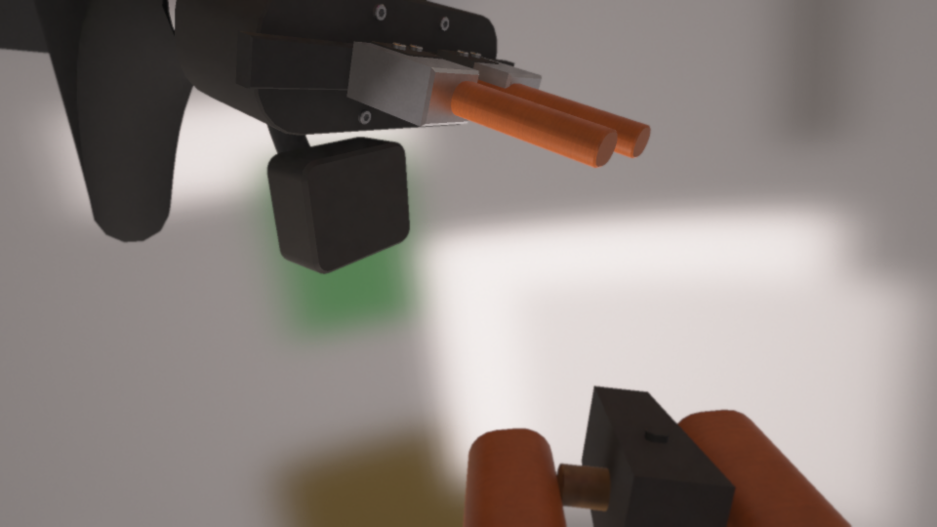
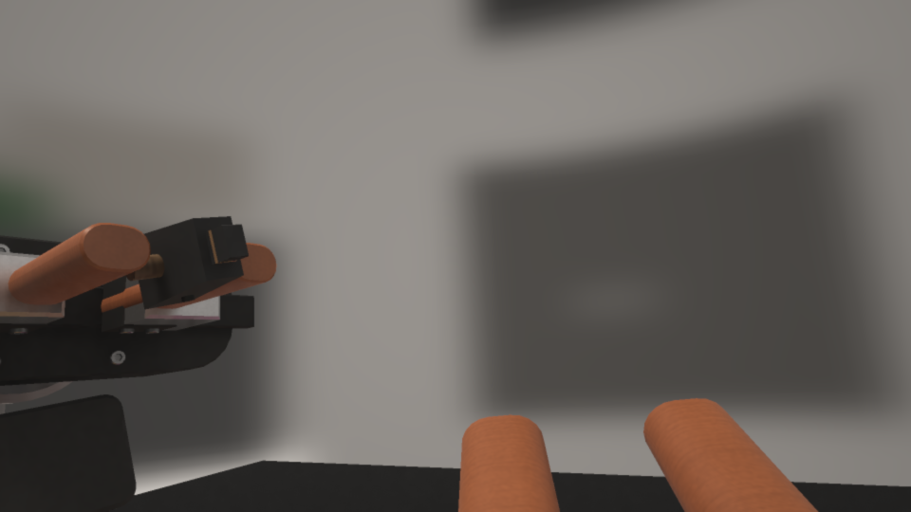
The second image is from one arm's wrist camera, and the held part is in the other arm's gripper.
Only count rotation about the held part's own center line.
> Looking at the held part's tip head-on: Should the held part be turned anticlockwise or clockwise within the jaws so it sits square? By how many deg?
clockwise, 13°
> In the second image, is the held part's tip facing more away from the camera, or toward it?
toward
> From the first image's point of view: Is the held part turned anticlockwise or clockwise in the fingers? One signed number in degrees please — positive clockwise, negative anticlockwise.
+13
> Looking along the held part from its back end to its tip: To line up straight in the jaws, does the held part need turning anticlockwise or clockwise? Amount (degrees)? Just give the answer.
anticlockwise, 13°
